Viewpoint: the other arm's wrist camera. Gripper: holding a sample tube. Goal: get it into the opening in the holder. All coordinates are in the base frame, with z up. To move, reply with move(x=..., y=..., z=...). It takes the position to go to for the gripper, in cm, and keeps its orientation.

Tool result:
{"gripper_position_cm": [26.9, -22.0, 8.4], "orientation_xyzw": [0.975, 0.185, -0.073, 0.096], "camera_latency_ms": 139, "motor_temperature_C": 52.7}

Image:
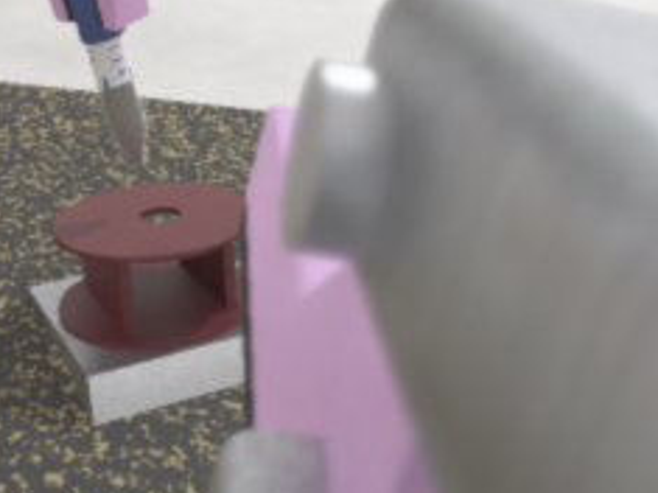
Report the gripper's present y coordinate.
-22.0 cm
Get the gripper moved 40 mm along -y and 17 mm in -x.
move(x=25.2, y=-26.0, z=8.4)
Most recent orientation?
[0.975, 0.185, -0.073, 0.096]
